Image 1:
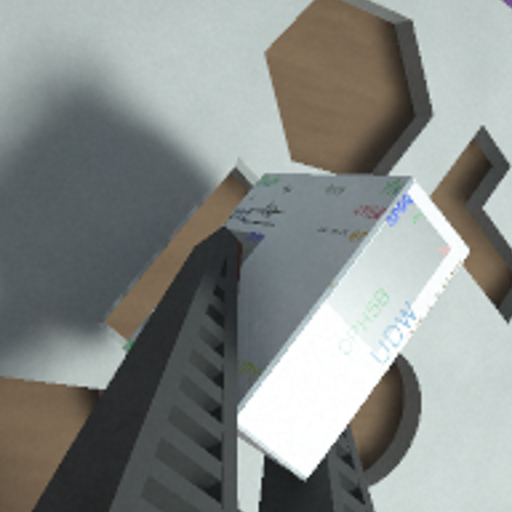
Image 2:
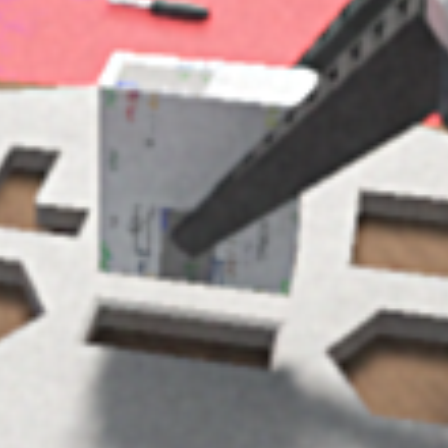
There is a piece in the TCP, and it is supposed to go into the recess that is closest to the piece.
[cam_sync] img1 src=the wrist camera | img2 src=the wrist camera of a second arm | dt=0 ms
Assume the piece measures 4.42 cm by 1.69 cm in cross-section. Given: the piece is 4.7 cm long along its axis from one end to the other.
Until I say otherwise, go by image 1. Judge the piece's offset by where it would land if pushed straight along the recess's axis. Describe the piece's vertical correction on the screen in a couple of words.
Move it up
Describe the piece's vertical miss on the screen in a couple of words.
Too far down
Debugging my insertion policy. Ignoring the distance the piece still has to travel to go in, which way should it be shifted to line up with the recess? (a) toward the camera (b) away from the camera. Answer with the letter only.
b
